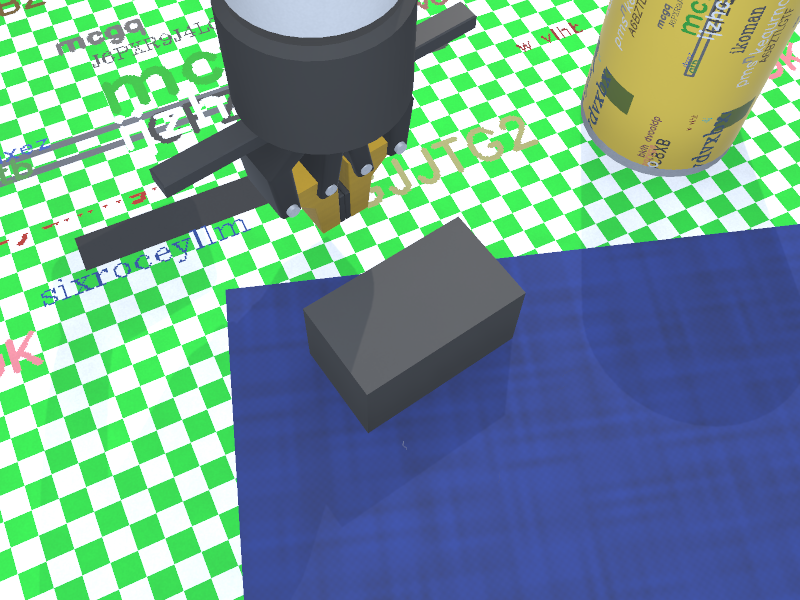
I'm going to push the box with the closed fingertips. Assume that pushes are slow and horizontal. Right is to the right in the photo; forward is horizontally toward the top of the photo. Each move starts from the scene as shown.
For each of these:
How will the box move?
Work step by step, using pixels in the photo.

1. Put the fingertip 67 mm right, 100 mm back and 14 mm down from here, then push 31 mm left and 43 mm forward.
Center of mass: (413, 324)
Path: (523, 477) to (428, 359)
The line of the push goes through the center of mass.
That leaves almost no lever to turn it.
Answer: It slides along with almost no turn.

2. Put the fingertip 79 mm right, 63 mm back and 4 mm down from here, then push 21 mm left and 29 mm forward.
Center of mass: (413, 324)
Path: (554, 364) to (490, 290)
Looking along the push, its line passes 31 mm right of the center of mass.
Pushing on the right turns it counterclockwise.
Answer: It slides, and turns counterclockwise by about 30° (seen from above).

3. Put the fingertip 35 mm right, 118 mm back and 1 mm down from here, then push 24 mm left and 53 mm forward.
Center of mass: (413, 324)
Path: (431, 519) to (357, 361)
Looking along the push, its line passes 24 mm left of the center of mass.
Pushing on the left turns it clockwise.
Answer: It slides, and turns clockwise by about 30° (seen from above).

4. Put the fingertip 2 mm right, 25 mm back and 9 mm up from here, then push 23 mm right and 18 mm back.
Center of mass: (413, 324)
Path: (333, 248) to (397, 294)
Looking along the push, its line passes 1 mm left of the center of mass.
That leaves almost no lever to turn it.
Answer: It slides along with almost no turn.

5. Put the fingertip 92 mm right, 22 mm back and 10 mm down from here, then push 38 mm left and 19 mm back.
Center of mass: (413, 324)
Path: (578, 271) to (478, 316)
Looking along the push, its line passes 4 mm left of the center of mass.
That leaves almost no lever to turn it.
Answer: It slides along with almost no turn.

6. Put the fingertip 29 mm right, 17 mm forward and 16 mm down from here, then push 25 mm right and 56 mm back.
Center of mass: (413, 324)
Path: (409, 190) to (477, 315)
Looking along the push, its line passes 26 mm left of the center of mass.
Pushing on the left turns it clockwise.
Answer: It slides, and turns clockwise by about 35° (seen from above).
